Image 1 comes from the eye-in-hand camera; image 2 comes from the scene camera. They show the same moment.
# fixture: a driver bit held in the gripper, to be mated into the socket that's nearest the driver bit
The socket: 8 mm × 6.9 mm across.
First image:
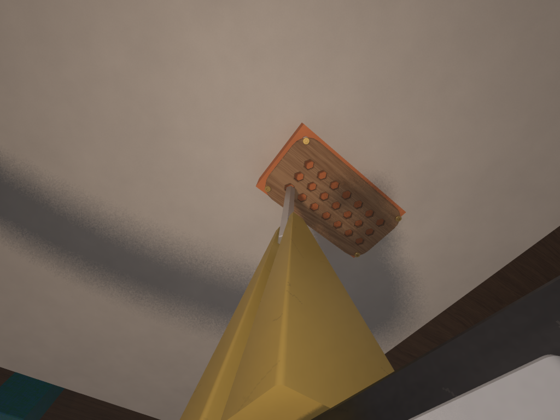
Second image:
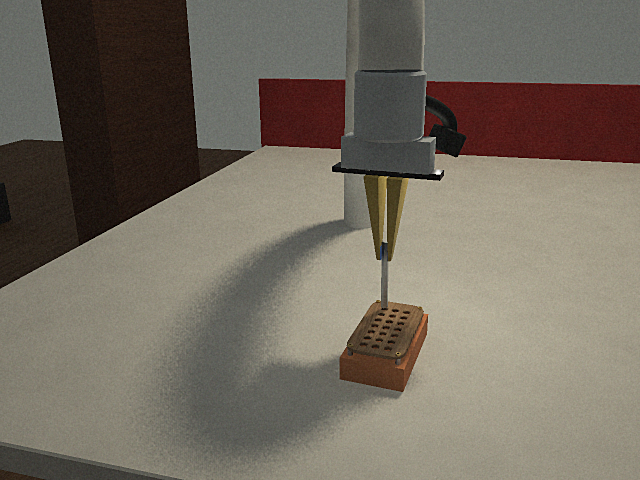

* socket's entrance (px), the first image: x=289, y=188
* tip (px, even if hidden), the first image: x=290, y=190
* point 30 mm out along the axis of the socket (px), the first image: x=289, y=203
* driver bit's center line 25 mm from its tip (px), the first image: x=289, y=202
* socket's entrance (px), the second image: x=384, y=308
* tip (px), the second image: x=384, y=307
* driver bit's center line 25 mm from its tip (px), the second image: x=384, y=285
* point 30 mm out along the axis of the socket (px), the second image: x=385, y=283
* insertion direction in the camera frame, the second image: [0.01, 0.94, 0.34]
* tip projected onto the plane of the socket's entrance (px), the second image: x=384, y=309
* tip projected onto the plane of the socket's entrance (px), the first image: x=290, y=189
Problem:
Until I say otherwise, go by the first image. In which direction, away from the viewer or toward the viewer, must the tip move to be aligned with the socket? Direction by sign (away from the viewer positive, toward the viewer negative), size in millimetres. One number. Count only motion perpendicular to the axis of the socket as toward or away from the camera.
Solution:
-1
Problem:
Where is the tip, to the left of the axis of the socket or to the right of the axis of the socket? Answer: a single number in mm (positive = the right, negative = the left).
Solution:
+1
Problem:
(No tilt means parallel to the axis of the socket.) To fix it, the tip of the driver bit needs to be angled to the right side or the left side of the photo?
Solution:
It needs to be angled to the left side.
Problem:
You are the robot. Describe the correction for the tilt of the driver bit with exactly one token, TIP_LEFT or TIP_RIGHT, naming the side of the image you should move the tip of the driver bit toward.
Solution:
TIP_LEFT
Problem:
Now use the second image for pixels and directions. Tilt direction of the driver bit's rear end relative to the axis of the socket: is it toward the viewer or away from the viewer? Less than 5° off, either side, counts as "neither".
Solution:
neither
